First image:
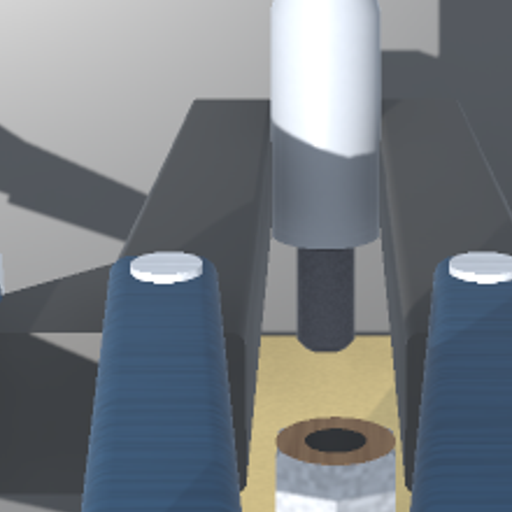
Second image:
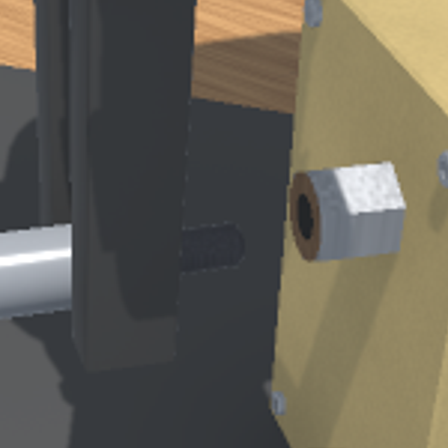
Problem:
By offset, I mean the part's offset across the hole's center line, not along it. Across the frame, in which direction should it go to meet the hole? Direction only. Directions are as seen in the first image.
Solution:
right

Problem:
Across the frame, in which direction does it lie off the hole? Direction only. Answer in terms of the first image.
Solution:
left

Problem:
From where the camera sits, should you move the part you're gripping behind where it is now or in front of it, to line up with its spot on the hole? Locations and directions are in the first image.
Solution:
In front
